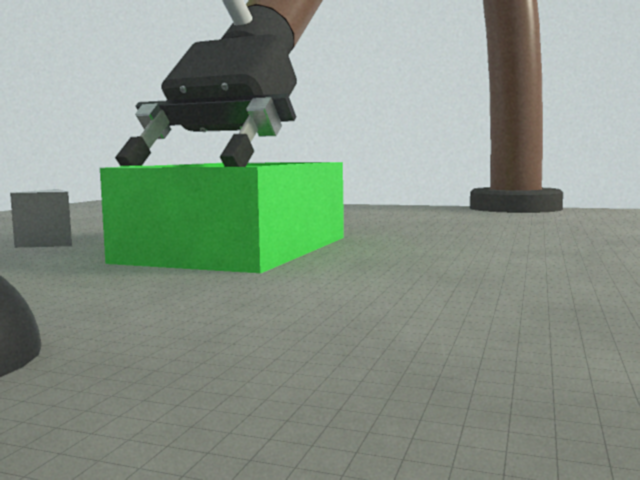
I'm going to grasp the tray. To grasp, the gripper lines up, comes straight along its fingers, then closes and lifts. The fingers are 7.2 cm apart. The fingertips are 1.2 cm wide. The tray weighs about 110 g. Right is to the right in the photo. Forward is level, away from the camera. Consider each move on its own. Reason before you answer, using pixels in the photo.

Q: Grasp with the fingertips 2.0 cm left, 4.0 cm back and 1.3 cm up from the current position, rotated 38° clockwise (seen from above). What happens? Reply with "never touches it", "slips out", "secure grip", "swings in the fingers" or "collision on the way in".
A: Open fingertips: [113, 145] and [136, 143]
Their height above the table: 6.5 cm
Way in: clear.
Between the pads: nothing. They close 1.1 cm to the side of it.
Answer: never touches it

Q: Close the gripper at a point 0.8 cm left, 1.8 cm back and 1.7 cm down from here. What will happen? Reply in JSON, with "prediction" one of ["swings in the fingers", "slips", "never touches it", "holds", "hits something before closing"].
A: Open fingertips: [111, 192] and [205, 194]
Their height above the table: 3.5 cm
Way in: clear.
The fingers overlap it by 3.4 cm from their tips.
Width at the pads: 0.4 cm
Once gripped, the pads press on it head-on.
Weight: about 110 g
Center of mass: [237, 217]
The pads can hold that.
Answer: {"prediction": "holds"}

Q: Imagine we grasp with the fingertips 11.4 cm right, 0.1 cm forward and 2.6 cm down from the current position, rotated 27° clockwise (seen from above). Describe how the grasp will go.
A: Open fingertips: [319, 201] and [392, 207]
Their height above the table: 2.6 cm
Way in: a finger hits the tray at [321, 183].
Answer: A finger hits the tray on the way in.

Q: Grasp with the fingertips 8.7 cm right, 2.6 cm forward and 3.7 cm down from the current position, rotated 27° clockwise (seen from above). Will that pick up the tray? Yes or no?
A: Open fingertips: [283, 213] and [347, 221]
Their height above the table: 1.5 cm
Way in: clear.
The fingers overlap it by 2.5 cm from their tips.
They meet a corner or a slope.
That's too steep for friction to hold.
Answer: No
